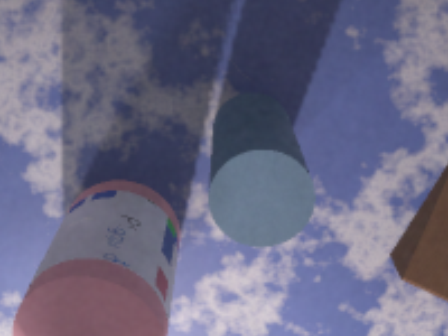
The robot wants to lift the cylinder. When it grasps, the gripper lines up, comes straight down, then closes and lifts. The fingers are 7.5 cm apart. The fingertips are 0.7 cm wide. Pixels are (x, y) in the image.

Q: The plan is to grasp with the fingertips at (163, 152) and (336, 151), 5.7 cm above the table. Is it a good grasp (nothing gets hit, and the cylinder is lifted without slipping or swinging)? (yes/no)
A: yes
